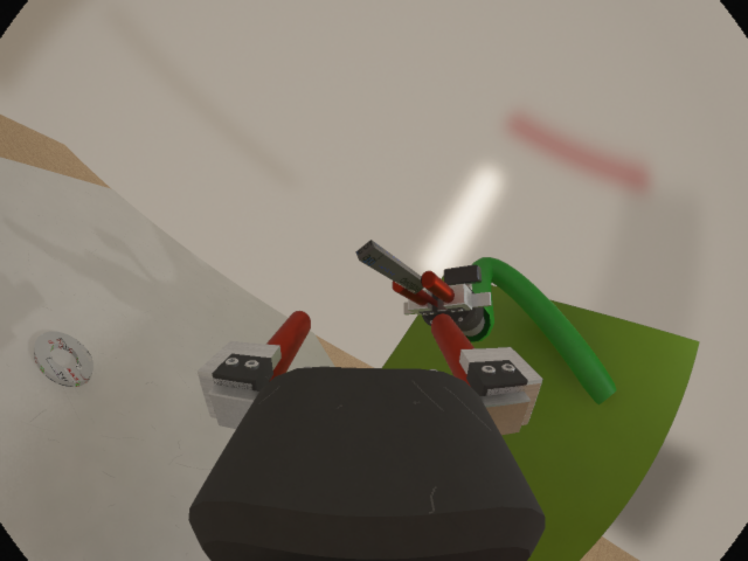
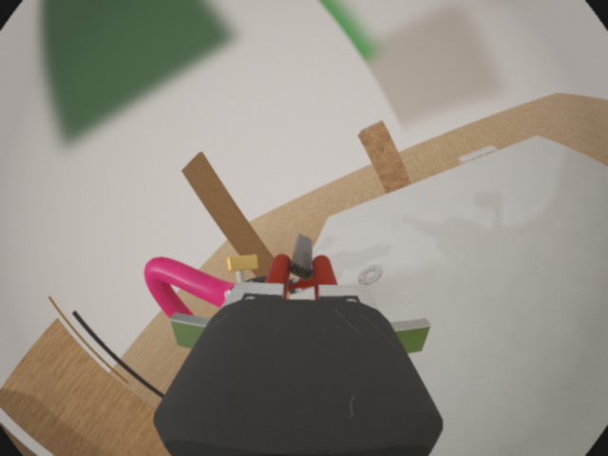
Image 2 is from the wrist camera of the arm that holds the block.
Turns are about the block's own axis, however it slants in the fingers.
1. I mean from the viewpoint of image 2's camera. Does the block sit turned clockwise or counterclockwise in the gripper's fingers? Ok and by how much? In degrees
Clockwise, 28°

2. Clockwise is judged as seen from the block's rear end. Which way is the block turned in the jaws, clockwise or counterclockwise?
Clockwise

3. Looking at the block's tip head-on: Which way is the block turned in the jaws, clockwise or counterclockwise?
Counterclockwise
